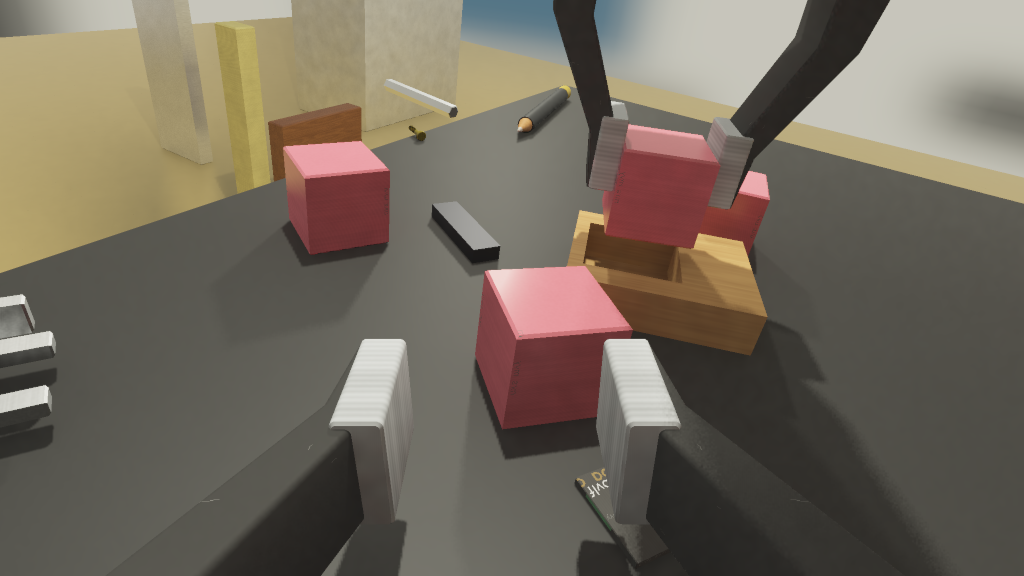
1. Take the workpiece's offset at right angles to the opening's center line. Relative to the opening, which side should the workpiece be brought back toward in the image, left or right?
Left
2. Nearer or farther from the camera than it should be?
farther
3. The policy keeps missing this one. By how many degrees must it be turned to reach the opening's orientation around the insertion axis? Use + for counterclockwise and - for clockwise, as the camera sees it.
-5°
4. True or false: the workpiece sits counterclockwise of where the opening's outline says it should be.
True.
